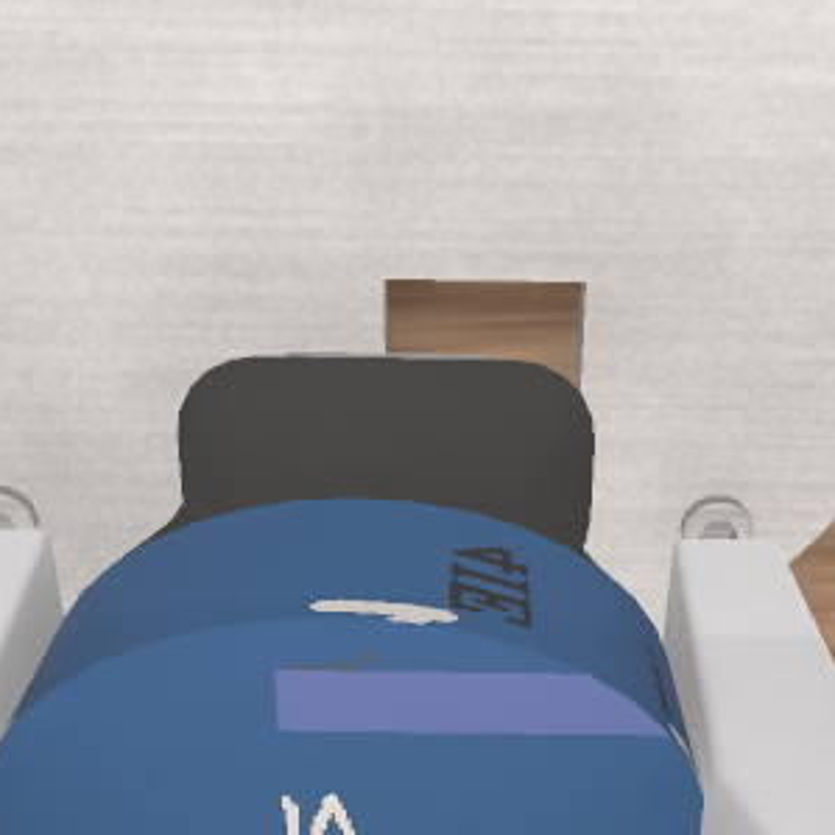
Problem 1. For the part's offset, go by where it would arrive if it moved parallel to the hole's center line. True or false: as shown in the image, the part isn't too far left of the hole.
False
